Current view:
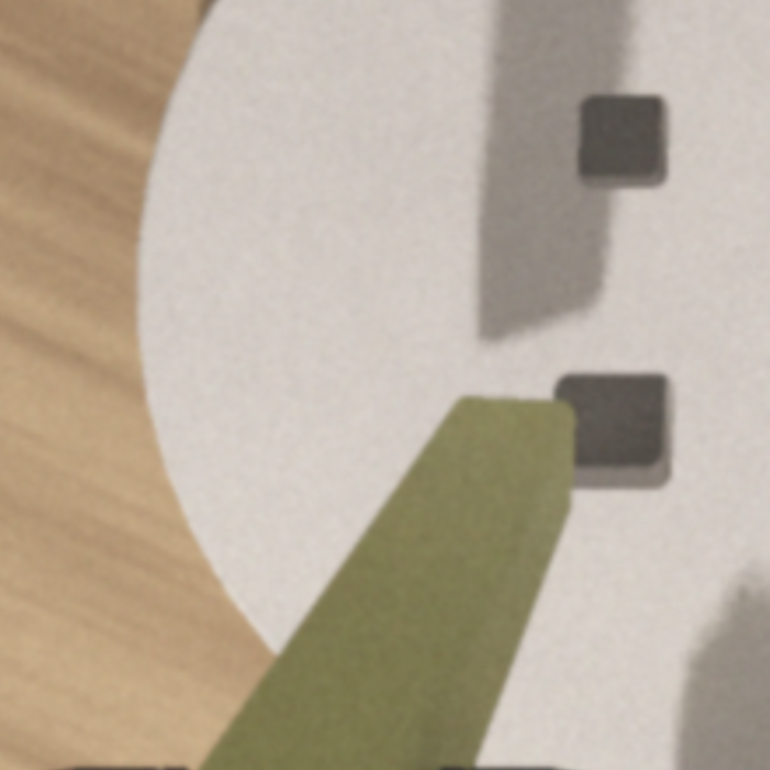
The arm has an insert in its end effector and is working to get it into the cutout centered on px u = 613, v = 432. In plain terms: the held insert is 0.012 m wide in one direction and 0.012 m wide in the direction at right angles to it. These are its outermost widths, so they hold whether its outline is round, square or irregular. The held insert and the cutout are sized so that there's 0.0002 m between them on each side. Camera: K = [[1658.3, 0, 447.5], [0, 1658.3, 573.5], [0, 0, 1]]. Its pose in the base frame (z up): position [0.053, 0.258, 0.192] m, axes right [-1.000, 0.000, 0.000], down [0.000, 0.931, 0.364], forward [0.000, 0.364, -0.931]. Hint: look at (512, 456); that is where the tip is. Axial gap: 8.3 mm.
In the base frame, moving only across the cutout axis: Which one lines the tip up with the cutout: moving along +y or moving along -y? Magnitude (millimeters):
0 mm
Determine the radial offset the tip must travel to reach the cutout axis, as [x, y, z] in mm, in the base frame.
[-10.6, 0.0, 0.0]
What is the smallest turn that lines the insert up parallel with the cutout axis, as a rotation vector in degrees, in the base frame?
[0, -11, 0]
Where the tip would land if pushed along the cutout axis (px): (509, 432)
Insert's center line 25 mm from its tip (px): (467, 544)
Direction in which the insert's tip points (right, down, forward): [0.19, -0.36, 0.91]
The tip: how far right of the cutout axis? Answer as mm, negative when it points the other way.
-10
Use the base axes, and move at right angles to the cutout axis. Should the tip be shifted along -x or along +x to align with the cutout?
-x
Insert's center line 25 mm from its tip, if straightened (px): (523, 546)
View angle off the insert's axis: 19.3°
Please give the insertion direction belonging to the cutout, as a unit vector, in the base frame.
[0.00, 0.00, -1.00]
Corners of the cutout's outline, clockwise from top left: (553, 372), (677, 372), (671, 490), (550, 490)
